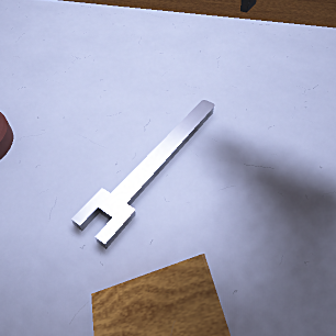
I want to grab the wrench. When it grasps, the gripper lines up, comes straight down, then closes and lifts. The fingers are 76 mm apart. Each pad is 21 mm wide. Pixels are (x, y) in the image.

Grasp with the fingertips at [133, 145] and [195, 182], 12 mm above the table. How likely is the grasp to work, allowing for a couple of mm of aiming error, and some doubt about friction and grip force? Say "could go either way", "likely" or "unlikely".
could go either way
